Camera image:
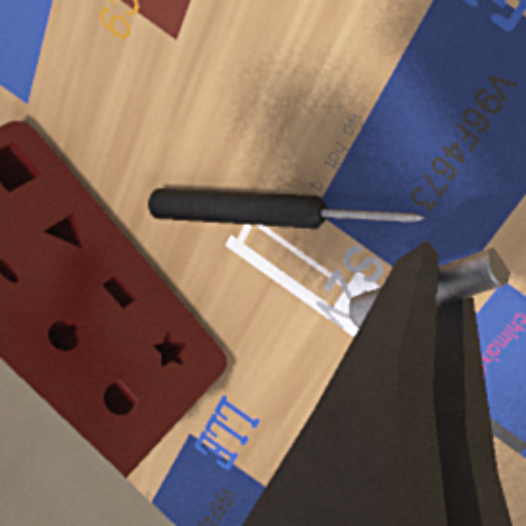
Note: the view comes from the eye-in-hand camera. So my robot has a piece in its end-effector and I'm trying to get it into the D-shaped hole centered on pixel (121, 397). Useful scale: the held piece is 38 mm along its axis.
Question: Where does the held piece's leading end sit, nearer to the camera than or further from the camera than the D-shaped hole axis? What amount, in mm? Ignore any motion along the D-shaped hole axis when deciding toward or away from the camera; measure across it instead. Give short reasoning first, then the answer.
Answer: Tip at (359, 312), D-shaped hole at (121, 397)
Gap along the axis ≈ 81.3 mm
Pushed straight in, it lands at (151, 413)
Its miss has a component of 20.3 px further from the camera
Scale that way ≈ 3.61 px/mm
Offset = 20.3 / 3.61 = 5.6 mm
So: 5.6 mm further

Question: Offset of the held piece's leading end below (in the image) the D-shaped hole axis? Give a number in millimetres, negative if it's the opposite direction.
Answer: 7.3

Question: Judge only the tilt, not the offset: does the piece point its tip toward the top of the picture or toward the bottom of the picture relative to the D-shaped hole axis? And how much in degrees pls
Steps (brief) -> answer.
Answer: Tip at (359, 312)
30 mm back along its center line: (468, 276)
If it were straight, that would be at (463, 262)
The difference has a component of 14.4 px toward the bottom of the picture
At about 5.09 px/mm, that's 14.4 / 5.09 = 2.8 mm
Its rear end leans asin(2.8 / 30) = 5° that way, so its tip points toward the top of the picture
So: 5 deg up
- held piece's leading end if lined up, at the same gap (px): (328, 290)
